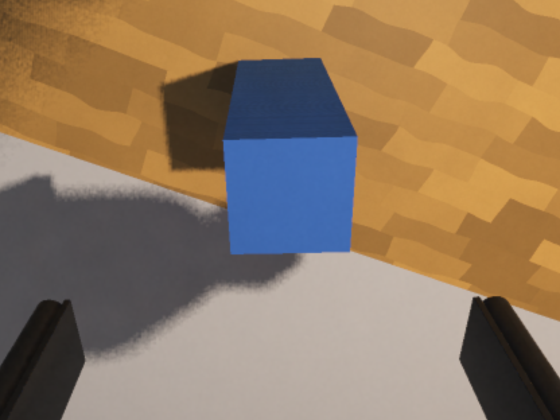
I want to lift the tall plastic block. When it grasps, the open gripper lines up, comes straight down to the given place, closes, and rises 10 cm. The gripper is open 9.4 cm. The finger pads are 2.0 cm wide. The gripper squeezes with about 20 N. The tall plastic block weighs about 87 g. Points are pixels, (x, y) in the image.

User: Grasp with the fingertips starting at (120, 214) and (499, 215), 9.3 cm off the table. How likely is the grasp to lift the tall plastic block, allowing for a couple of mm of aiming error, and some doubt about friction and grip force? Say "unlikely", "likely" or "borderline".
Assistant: unlikely
